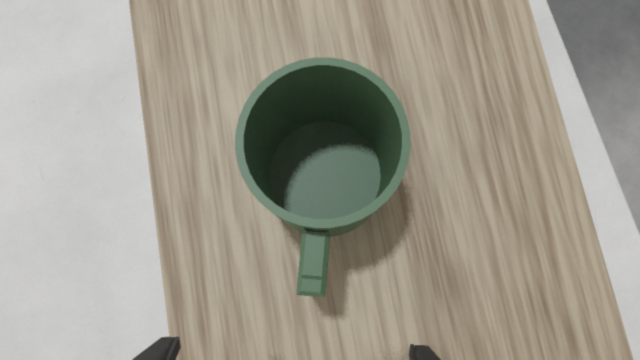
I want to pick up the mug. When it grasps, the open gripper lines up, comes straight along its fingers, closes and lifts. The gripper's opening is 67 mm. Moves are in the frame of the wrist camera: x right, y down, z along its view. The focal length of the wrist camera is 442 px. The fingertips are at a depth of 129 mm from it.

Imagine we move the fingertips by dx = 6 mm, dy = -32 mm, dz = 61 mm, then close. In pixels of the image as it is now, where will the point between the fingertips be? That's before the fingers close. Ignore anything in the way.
[316, 217]

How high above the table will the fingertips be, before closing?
68 mm

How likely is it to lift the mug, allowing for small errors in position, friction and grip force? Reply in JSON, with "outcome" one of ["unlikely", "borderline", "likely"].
{"outcome": "borderline"}

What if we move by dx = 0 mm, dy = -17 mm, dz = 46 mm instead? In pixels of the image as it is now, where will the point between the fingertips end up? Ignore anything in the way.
[300, 258]

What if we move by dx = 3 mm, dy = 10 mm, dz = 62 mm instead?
[308, 315]
